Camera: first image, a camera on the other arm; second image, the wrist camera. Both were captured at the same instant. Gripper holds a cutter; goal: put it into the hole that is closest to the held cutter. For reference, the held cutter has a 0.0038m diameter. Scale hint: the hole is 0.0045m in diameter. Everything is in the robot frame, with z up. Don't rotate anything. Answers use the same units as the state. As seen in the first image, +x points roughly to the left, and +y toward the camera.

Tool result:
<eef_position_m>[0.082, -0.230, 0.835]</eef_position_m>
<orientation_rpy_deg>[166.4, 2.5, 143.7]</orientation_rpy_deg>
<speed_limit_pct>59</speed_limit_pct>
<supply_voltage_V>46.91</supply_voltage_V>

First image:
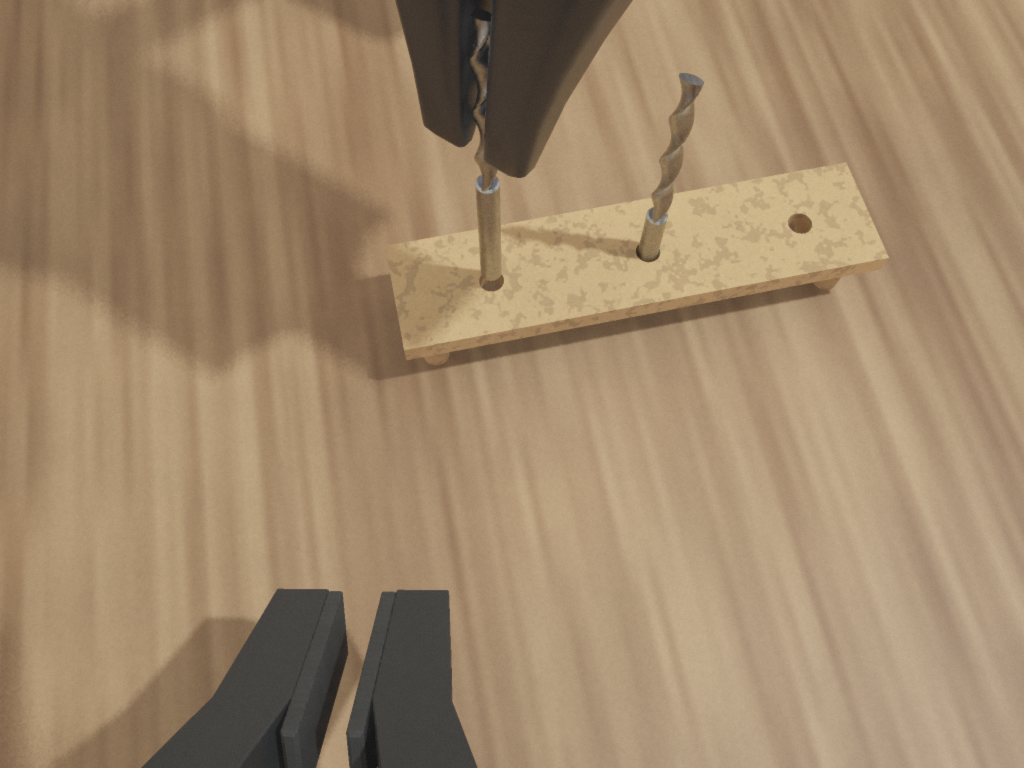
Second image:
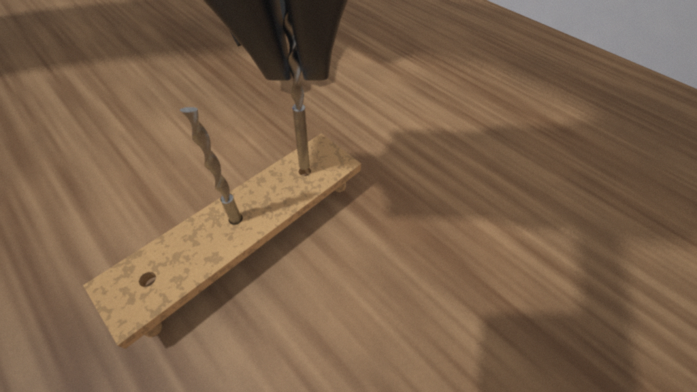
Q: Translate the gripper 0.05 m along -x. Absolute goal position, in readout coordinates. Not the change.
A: [0.032, -0.230, 0.835]
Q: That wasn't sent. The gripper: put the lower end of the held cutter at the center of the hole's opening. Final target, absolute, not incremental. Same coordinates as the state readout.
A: [0.082, -0.230, 0.832]
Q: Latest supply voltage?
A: 46.91 V
